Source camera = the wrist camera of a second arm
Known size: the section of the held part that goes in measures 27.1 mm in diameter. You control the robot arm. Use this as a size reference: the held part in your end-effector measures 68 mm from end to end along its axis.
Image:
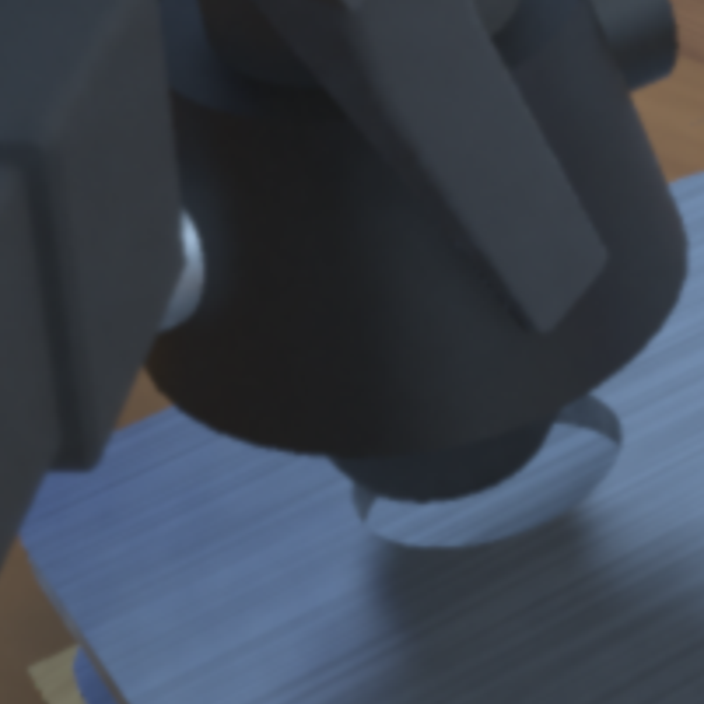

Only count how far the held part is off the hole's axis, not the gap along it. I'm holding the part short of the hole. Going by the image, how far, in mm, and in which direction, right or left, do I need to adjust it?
3.7 mm, right
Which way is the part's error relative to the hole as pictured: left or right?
Left
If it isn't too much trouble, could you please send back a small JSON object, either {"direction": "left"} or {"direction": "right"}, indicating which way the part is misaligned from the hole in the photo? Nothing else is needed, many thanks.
{"direction": "left"}
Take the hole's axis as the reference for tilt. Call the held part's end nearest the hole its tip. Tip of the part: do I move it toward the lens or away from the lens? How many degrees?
Toward the lens, 8.1°
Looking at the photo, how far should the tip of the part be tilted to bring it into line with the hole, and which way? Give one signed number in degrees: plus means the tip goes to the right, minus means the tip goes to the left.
4.1°
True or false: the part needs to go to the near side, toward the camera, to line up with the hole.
False
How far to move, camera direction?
1.8 mm away from the camera.
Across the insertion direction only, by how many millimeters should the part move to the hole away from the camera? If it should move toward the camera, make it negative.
+1.8 mm
